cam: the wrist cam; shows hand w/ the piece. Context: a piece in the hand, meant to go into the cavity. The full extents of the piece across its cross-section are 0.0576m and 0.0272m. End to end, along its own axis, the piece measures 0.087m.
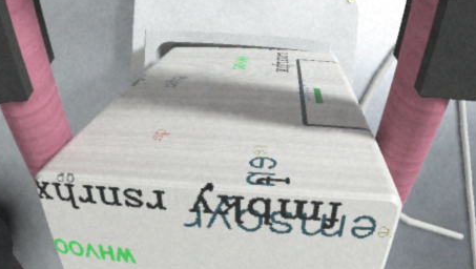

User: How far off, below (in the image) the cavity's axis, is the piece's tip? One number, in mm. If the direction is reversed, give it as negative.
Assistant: -1.1
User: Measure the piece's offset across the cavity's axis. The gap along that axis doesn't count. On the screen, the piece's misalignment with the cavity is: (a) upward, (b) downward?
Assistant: (a) upward
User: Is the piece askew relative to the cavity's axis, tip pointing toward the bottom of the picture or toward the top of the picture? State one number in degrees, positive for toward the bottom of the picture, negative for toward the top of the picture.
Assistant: -13
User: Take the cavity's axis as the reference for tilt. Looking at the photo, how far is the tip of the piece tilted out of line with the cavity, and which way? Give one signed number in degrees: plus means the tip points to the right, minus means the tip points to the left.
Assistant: 11°
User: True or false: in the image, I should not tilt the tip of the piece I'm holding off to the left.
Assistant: False
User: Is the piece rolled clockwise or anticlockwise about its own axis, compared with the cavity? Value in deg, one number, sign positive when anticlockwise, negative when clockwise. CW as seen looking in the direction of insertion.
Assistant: +3
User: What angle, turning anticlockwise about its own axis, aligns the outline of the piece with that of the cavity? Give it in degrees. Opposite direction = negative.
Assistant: -3
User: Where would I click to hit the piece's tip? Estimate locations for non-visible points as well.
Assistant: (251, 85)
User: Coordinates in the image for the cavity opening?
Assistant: (236, 85)
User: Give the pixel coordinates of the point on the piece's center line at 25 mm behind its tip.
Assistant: (244, 111)
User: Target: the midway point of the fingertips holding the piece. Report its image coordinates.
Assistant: (225, 193)
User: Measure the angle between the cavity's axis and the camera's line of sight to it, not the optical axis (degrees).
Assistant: 7
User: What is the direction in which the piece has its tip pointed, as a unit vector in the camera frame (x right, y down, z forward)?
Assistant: [0.13, -0.52, 0.85]
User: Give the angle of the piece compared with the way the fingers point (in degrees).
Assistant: 75
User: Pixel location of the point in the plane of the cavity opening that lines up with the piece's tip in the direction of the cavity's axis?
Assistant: (248, 83)
